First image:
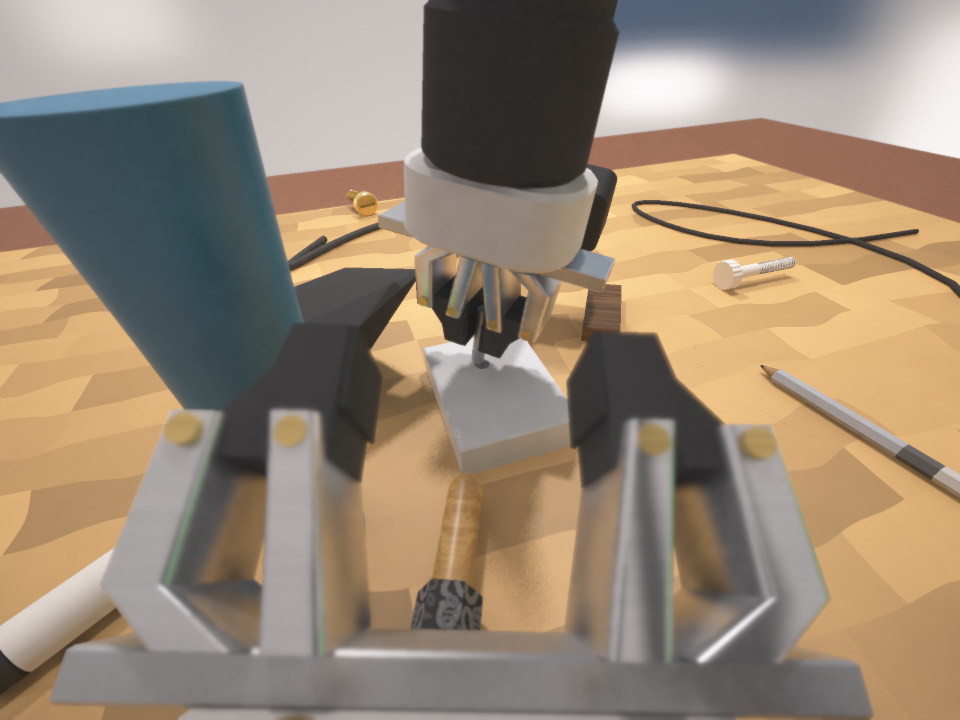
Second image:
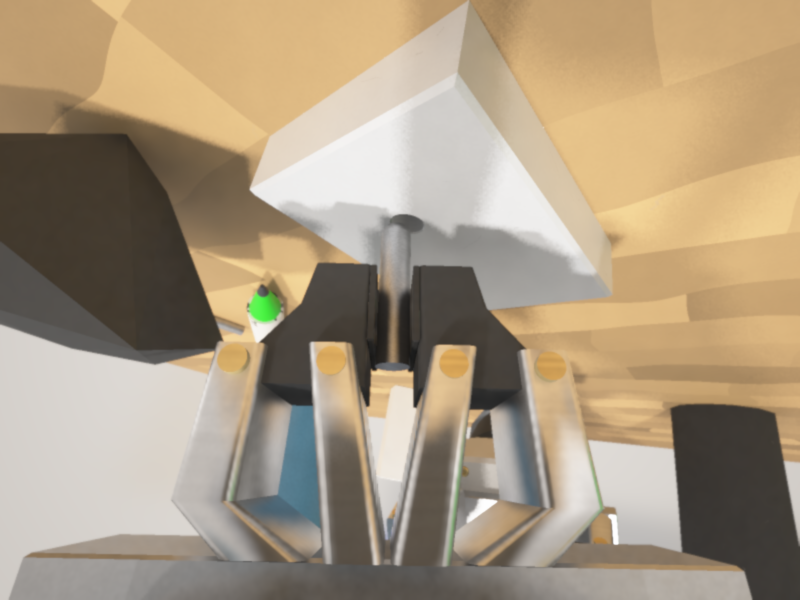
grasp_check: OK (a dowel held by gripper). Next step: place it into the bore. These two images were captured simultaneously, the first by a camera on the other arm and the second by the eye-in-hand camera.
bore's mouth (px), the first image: (482,363)
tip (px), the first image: (477,363)
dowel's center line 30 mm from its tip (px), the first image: (483,312)
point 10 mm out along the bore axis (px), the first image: (481,347)
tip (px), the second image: (396,225)
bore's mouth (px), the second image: (407,224)
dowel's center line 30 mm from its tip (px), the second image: (392,356)
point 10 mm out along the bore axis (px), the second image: (399,264)
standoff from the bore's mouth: 0.3 mm
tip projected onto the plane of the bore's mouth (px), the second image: (396,224)
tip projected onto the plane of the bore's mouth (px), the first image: (477,363)

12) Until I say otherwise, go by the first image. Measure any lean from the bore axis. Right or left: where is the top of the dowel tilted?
right

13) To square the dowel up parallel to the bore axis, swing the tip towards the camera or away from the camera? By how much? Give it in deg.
towards, 1.7 degrees

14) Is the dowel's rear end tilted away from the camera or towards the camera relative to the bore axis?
towards

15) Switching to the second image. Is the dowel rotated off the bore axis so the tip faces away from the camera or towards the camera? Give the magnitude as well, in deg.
away, 3.0 degrees

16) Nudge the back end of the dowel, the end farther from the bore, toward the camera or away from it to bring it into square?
Away from it
